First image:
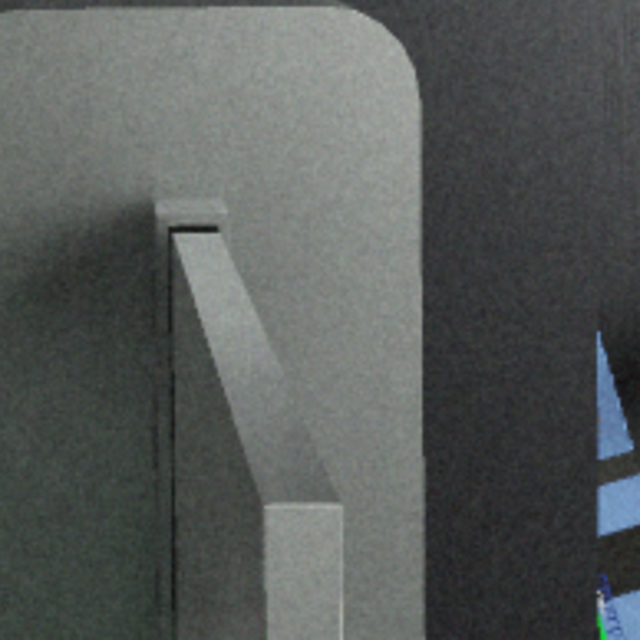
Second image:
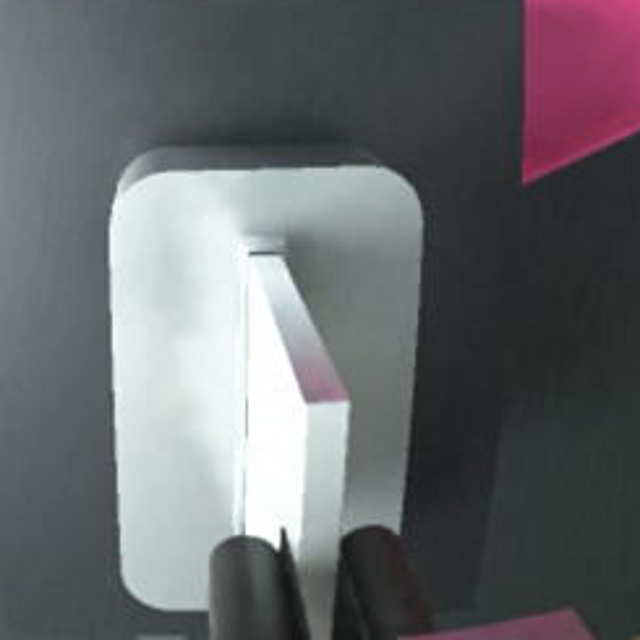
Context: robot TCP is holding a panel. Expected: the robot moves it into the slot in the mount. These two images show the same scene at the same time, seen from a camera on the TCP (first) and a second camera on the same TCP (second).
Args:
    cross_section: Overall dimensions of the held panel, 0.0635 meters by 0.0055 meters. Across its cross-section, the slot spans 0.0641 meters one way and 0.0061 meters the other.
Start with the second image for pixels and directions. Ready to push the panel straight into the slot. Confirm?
Yes. It's lined up and straight, so push it straight in.
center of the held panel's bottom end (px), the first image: (198, 500)
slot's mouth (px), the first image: (196, 493)
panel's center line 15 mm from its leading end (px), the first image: (216, 573)
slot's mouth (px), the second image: (261, 406)
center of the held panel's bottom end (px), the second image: (262, 410)
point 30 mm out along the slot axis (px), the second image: (281, 486)
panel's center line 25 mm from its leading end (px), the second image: (278, 474)
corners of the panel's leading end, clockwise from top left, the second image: (249, 255), (279, 254), (271, 540), (244, 542)
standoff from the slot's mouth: 1.5 mm
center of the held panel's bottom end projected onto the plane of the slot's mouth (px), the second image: (261, 406)
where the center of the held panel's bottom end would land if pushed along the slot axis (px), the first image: (197, 493)
